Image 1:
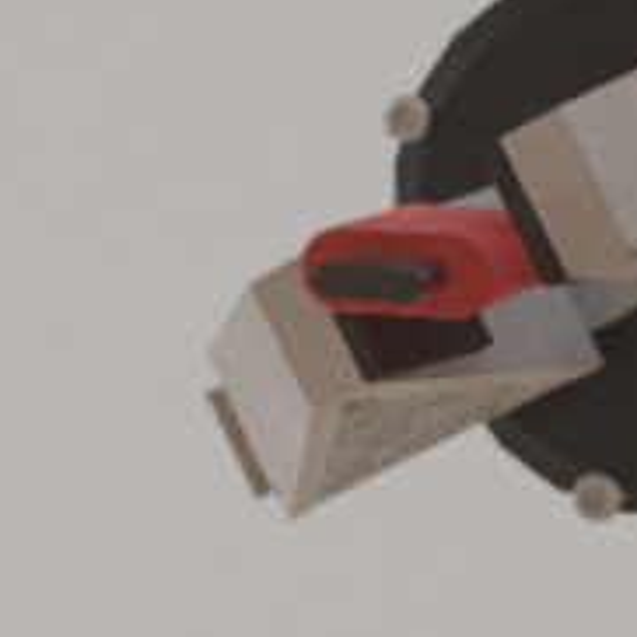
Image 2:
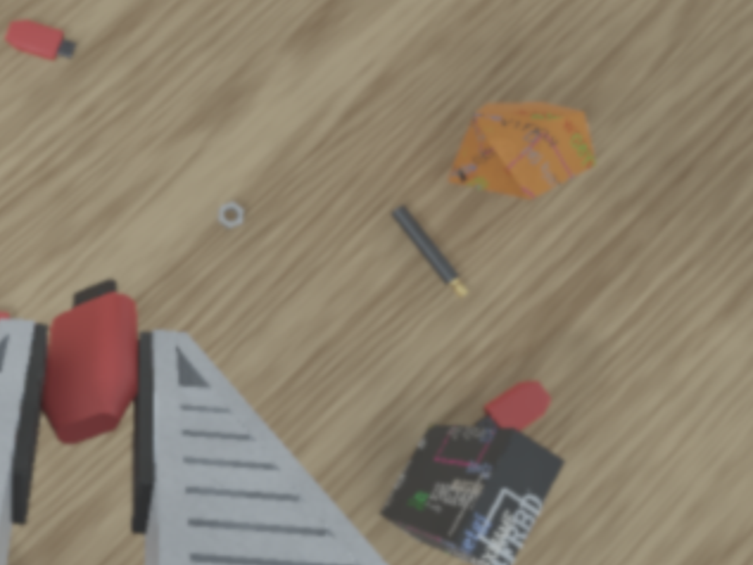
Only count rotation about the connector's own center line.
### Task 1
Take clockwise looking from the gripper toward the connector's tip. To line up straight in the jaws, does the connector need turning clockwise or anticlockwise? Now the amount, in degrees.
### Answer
31.4° clockwise
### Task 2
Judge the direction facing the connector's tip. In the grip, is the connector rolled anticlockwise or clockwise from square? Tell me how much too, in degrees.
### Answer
31.4° clockwise
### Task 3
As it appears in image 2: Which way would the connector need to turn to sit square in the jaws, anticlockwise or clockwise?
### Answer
clockwise
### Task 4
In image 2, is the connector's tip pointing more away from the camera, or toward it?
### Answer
away
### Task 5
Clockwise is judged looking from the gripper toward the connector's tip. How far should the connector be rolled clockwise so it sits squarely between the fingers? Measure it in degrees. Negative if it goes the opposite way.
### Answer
31.4
